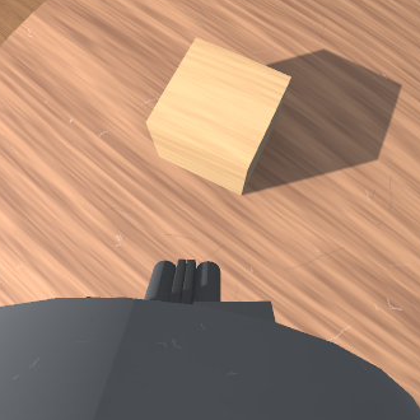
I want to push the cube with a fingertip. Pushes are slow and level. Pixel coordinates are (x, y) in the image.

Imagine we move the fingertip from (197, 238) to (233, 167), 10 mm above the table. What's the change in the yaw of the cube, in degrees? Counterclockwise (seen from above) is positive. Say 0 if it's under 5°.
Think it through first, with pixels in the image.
In the image, it goes mostly up.
The center of mass is at (219, 119). Projected to the push's height, it's at (219, 129).
The push's line passes right of the center of mass.
Pushing up, right of the center of mass, turns it counterclockwise.
Answer: 20
